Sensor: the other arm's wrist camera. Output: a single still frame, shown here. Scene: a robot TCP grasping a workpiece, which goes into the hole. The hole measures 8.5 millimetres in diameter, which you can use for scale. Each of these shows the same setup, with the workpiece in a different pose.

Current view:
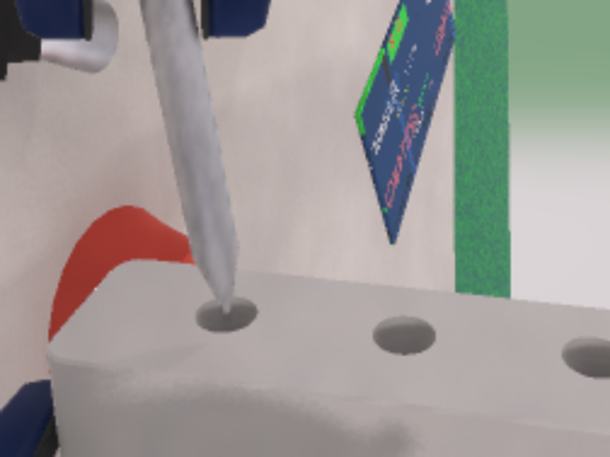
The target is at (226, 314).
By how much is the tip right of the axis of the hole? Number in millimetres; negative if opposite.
0

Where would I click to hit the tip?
(227, 310)

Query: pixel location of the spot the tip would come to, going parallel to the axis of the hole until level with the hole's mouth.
(228, 335)

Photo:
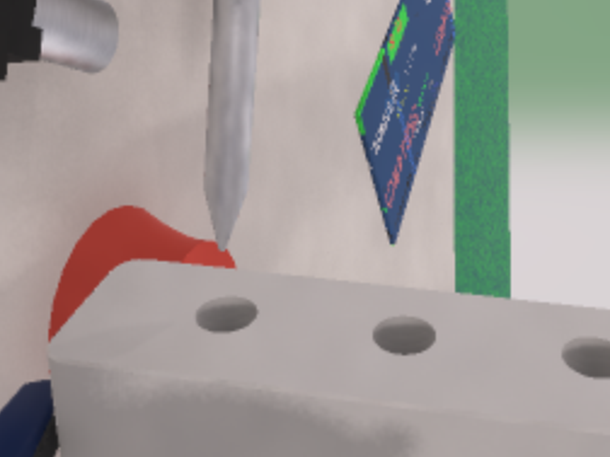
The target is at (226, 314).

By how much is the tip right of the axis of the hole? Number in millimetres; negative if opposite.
0

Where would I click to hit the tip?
(222, 249)

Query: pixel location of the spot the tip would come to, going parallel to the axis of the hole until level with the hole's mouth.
(225, 305)

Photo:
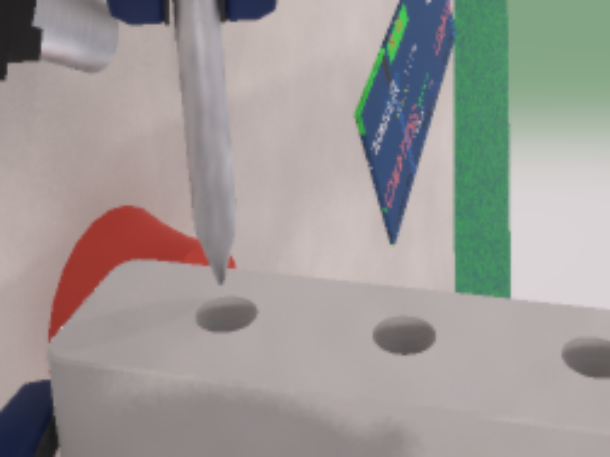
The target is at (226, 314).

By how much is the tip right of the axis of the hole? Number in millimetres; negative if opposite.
-1

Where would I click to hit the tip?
(220, 283)

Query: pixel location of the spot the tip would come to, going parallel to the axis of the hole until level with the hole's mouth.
(221, 295)

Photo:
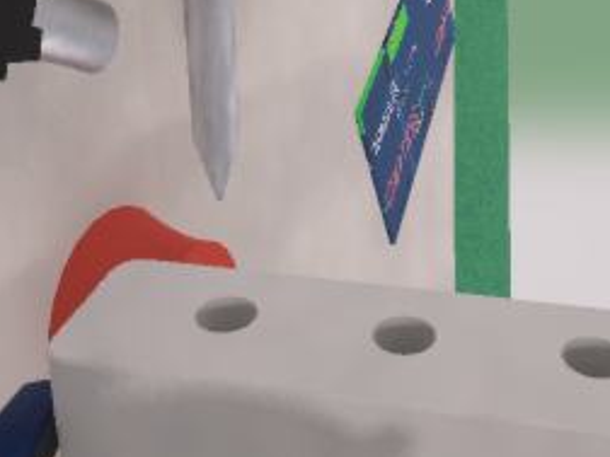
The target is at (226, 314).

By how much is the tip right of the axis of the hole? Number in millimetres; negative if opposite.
0

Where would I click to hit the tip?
(219, 199)

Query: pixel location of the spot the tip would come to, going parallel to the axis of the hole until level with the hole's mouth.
(226, 314)

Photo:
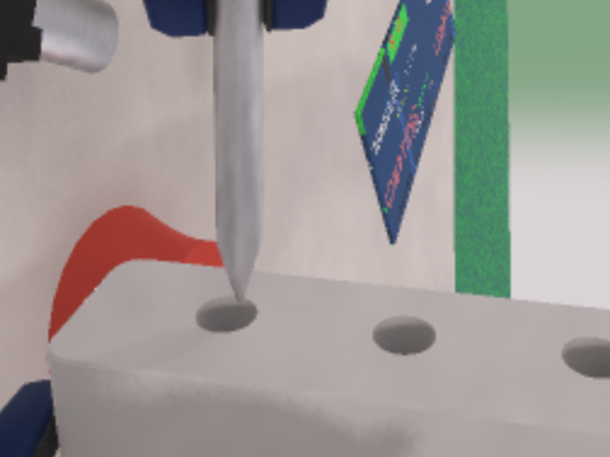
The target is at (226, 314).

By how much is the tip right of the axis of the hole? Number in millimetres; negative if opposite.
+2

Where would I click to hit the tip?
(239, 299)

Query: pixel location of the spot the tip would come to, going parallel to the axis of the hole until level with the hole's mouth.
(240, 317)

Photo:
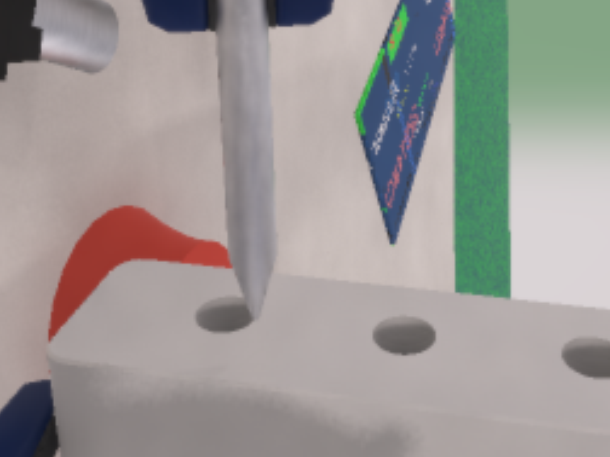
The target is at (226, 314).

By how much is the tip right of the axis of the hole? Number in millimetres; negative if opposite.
+4

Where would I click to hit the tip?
(255, 318)

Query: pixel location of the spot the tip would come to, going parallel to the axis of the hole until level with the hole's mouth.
(257, 353)

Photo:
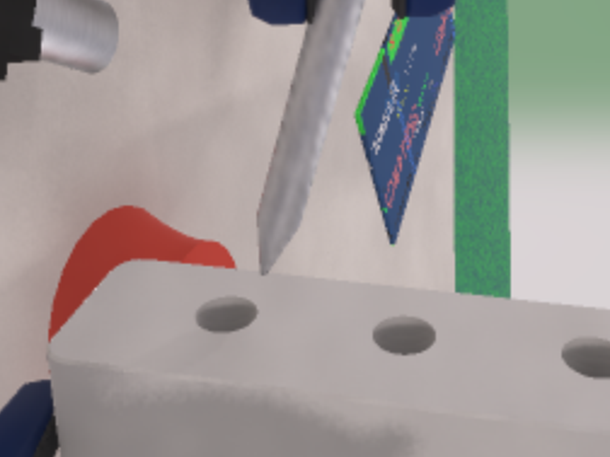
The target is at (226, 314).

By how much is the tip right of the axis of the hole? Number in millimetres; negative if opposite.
+5

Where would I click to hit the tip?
(263, 274)

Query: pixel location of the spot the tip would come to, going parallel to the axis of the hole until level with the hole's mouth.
(264, 309)

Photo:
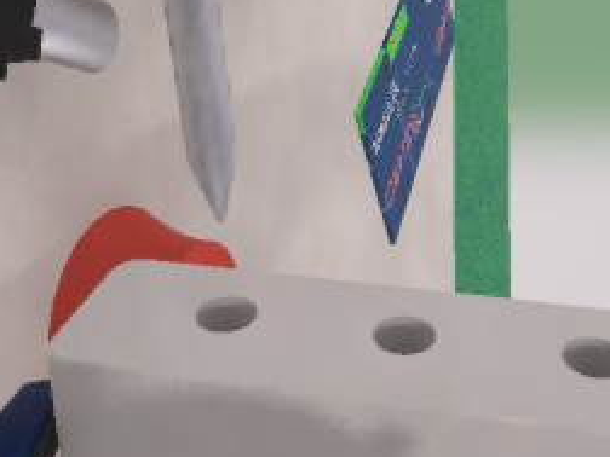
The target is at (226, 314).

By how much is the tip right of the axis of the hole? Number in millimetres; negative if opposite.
0

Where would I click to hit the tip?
(221, 221)

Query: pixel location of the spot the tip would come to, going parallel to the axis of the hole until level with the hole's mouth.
(228, 347)
